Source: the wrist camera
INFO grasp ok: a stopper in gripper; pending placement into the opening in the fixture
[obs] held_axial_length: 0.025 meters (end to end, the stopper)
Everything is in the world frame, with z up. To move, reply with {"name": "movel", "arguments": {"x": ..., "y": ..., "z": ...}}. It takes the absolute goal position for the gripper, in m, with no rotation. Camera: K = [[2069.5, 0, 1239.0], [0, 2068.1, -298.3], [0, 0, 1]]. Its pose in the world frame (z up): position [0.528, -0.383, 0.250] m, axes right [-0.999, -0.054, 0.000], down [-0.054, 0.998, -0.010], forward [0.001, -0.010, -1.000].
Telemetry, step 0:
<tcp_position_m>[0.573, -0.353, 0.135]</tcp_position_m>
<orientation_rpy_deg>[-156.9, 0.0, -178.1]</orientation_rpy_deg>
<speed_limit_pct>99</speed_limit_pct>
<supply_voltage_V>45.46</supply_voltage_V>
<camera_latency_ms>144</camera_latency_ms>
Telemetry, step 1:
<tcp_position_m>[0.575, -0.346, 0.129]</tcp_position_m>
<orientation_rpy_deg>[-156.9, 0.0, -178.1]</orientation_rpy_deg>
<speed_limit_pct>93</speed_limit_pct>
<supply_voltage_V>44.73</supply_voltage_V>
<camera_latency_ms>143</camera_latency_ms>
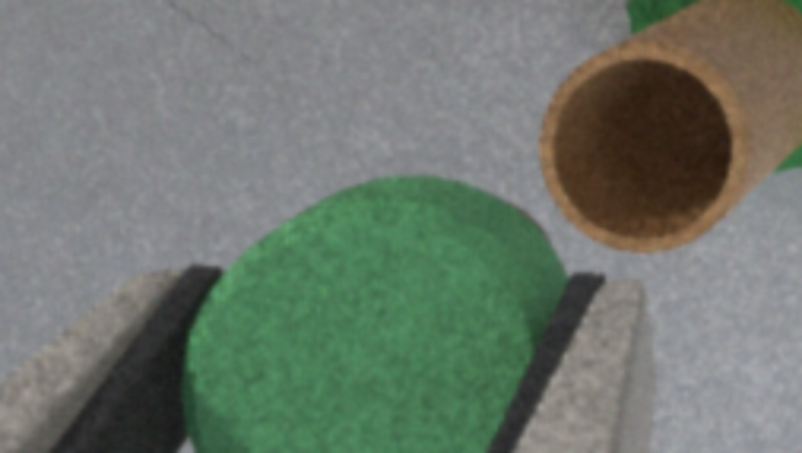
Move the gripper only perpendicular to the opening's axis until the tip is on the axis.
{"name": "movel", "arguments": {"x": 0.572, "y": -0.349, "z": 0.129}}
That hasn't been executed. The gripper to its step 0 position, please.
{"name": "movel", "arguments": {"x": 0.573, "y": -0.353, "z": 0.135}}
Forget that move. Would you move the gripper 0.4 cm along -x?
{"name": "movel", "arguments": {"x": 0.571, "y": -0.346, "z": 0.129}}
